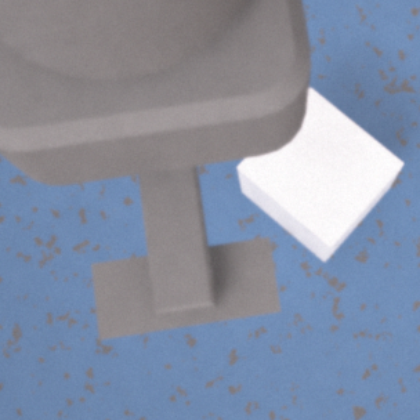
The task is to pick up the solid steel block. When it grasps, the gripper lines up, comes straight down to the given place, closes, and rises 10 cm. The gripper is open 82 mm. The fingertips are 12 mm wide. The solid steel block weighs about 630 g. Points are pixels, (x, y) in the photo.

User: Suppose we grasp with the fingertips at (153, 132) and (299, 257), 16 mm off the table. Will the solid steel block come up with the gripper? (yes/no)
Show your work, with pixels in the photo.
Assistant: Way in: a finger hits the solid steel block at (323, 240).
Answer: no
